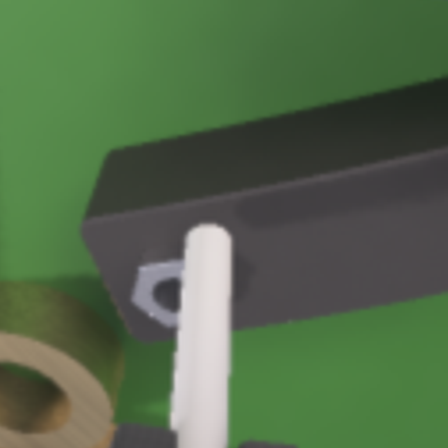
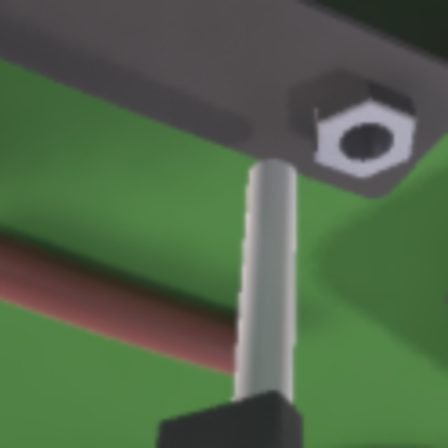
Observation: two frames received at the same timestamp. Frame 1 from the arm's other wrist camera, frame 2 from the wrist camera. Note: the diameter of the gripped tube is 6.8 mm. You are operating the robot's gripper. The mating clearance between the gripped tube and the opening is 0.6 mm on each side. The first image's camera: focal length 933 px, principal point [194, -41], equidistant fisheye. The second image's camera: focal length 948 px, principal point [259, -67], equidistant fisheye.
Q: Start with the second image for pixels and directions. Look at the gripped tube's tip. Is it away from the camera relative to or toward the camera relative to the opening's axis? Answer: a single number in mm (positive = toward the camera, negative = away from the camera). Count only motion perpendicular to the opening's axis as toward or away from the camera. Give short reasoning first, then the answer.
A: The second image: tip at [272, 175], opening at [366, 142]
The first image: tip at [208, 242], opening at [176, 295]
Let g be the gap along the axis, d the offset away from the second image's camera, and s the offset to the right in the second image
s ≈ -13.8 mm
In the second image it looks 2.5 mm out along the axis: 0.73 g + 0.69 d + 0.05 s = 2.5
In the first image it looks -8.9 mm out along the axis: 0.7 g - 0.32 d + 0.64 s = -8.9
Solving: g = 1.4 mm, d = 3.2 mm
Answer: -3.2
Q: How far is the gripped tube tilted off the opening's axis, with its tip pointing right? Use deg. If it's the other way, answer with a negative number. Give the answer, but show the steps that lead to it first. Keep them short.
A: Tip at [272, 175]
30 mm back along its center line: [265, 349]
If it were straight, that would be at [284, 353]
The difference has a component of 18.4 px left
At about 8.2 px/mm, that's 18.4 / 8.2 = 2.2 mm
Its tail end leans asin(2.2 / 30) = 4° that way, so its tip points right
Answer: +4
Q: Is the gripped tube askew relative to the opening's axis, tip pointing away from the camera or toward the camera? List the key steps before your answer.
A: Tip at [272, 175]
30 mm back along its center line: [265, 349]
If it were straight, that would be at [284, 353]
The difference has a component of 4.6 px toward the camera
At about 4.2 px/mm, that's 4.6 / 4.2 = 1.1 mm
Its tail end leans asin(1.1 / 30) = 2° that way, so its tip points away from the camera
Answer: away
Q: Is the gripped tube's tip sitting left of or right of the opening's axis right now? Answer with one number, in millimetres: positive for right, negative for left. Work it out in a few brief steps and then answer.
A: Tip at [272, 175], opening at [366, 142]
Gap along the axis ≈ 1.4 mm
Pushed straight in, it lands at [272, 169]
Its miss has a component of 96.5 px left
Scale that way ≈ 6.98 px/mm
Offset = 96.5 / 6.98 = 13.8 mm
Answer: -13.8
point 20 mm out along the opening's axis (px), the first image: [158, 387]
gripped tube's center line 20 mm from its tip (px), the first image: [204, 332]
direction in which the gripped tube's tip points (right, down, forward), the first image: [0.04, -0.35, 0.93]
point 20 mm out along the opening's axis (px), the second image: [385, 253]
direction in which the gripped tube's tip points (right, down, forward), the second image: [0.04, -0.52, 0.85]
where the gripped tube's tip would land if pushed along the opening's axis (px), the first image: [209, 237]
